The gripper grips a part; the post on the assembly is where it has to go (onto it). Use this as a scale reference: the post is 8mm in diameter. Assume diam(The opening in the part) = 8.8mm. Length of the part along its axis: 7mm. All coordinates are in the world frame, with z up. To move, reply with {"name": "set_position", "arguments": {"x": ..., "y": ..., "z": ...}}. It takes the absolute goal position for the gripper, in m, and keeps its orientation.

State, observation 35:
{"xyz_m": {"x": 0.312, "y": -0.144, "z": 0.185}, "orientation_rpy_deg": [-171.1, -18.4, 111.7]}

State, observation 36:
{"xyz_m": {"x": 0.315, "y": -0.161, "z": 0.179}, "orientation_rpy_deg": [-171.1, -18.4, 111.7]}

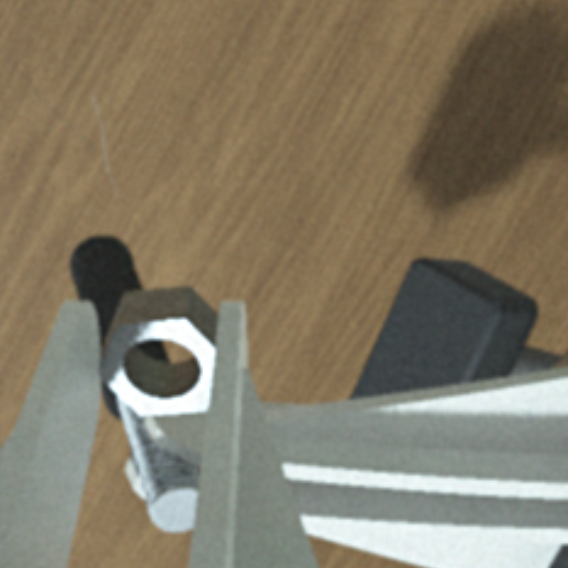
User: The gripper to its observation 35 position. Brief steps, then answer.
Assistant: Now at {"x": 0.315, "y": -0.161, "z": 0.179}
Move by {"x": -0.003, "y": 0.017, "z": 0.006}
x: 0.315 - 0.003 = 0.312
y: -0.161 + 0.017 = -0.144
z: 0.179 + 0.006 = 0.185
=> {"name": "set_position", "arguments": {"x": 0.312, "y": -0.144, "z": 0.185}}
